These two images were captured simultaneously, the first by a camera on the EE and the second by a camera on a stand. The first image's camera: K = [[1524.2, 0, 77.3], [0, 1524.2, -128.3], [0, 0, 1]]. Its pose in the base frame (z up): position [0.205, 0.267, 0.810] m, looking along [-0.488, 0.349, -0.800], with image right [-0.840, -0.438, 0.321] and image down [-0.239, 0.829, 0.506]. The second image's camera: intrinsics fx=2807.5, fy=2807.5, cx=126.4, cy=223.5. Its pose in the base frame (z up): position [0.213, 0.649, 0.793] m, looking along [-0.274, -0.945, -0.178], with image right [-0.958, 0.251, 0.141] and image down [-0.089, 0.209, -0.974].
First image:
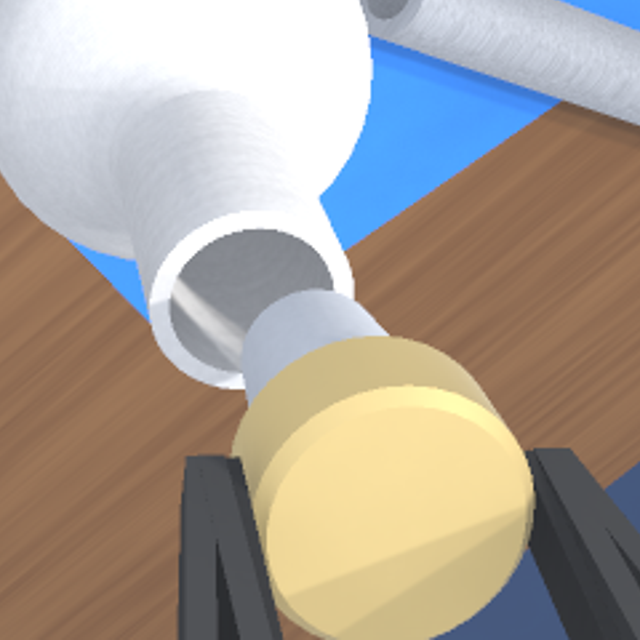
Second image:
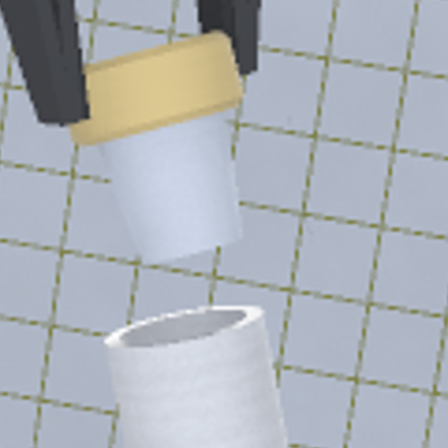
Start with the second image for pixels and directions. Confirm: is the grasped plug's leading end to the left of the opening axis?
No
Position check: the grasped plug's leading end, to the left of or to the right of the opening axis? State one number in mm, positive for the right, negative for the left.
2.8
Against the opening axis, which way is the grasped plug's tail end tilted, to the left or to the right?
Left
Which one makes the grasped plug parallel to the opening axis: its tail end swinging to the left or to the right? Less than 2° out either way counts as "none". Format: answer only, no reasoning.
Right
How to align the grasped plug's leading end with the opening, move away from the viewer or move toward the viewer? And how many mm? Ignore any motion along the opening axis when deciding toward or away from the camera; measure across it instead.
Toward, 2.1 mm
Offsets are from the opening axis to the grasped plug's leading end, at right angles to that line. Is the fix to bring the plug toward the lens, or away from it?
Toward the lens, 2.1 mm.
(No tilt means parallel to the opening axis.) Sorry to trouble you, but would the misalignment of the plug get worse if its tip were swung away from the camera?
No
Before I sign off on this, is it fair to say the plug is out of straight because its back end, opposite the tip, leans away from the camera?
Yes
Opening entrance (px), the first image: (252, 301)
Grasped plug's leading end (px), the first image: (311, 355)
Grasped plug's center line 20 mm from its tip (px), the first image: (379, 492)
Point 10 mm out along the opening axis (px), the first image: (275, 369)
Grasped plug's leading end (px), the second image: (192, 250)
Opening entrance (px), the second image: (183, 326)
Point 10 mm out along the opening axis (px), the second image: (167, 243)
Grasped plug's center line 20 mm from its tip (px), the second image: (149, 86)
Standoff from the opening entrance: 8.3 mm
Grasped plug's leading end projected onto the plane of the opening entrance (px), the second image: (205, 318)
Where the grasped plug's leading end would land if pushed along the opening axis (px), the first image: (289, 300)
